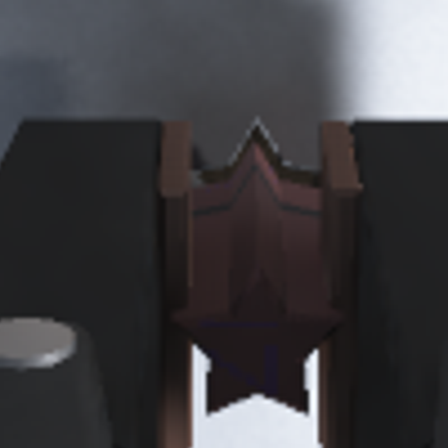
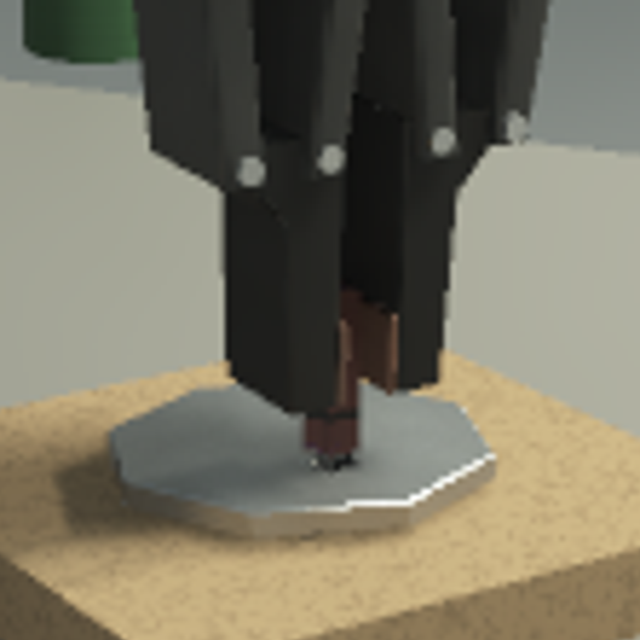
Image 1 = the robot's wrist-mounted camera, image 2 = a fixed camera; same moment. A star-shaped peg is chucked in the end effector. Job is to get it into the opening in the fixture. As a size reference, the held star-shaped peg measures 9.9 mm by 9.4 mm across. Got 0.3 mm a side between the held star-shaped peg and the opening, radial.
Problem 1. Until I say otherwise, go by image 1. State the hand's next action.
It's lined up and straight, so slide it straight in.
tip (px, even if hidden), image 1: (254, 210)
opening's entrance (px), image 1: (257, 200)
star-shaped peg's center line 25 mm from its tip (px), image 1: (257, 325)
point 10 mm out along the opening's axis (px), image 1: (257, 240)
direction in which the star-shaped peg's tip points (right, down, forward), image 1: [0.01, -0.22, 0.97]
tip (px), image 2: (331, 449)
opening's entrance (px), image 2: (332, 462)
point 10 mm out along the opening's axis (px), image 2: (332, 407)
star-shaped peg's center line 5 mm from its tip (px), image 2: (331, 421)
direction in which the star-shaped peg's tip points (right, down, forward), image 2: [0.01, 0.95, 0.32]
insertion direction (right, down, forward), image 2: [0.01, 0.95, 0.32]
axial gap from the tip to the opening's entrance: 2.5 mm
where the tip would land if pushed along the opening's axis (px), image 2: (331, 462)
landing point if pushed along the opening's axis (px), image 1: (254, 200)
